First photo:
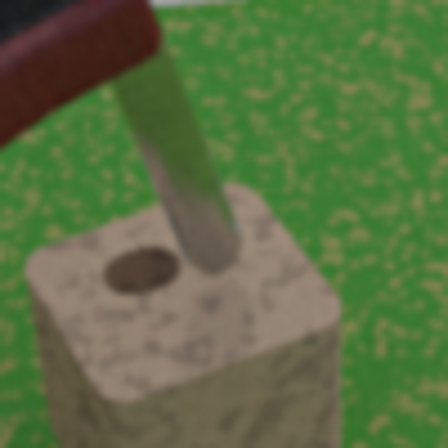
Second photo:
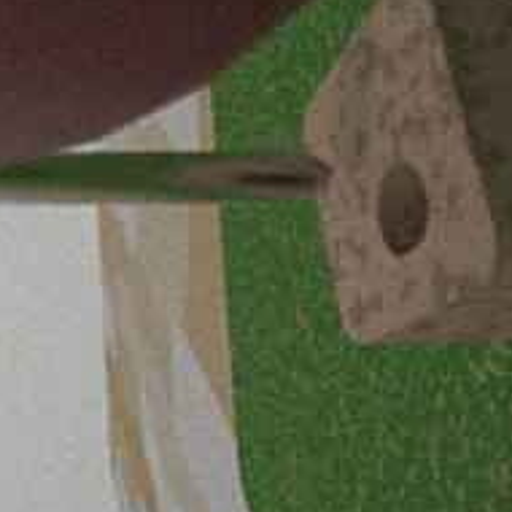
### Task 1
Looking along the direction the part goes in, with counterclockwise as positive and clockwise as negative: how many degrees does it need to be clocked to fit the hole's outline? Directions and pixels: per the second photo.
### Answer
17°
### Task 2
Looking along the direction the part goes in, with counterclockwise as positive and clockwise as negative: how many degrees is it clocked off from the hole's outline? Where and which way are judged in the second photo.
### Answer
-17°
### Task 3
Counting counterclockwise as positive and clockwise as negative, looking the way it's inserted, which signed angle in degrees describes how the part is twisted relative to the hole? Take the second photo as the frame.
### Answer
-17°
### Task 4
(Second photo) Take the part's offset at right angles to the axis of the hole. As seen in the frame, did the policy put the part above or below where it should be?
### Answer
Above
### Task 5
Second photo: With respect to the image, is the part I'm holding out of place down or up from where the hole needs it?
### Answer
up
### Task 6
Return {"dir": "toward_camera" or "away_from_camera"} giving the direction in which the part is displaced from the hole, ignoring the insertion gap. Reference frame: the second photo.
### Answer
{"dir": "away_from_camera"}
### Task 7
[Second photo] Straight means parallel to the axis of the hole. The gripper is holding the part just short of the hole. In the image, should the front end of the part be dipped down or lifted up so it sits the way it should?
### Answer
up
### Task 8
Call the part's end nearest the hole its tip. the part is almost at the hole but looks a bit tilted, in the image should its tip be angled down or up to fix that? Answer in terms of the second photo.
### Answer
its tip should be angled up.
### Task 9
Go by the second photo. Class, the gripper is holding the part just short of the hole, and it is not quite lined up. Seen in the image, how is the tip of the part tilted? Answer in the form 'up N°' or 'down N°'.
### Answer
down 4°
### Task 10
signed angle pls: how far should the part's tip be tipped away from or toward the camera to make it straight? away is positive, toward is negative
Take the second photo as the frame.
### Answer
-13°
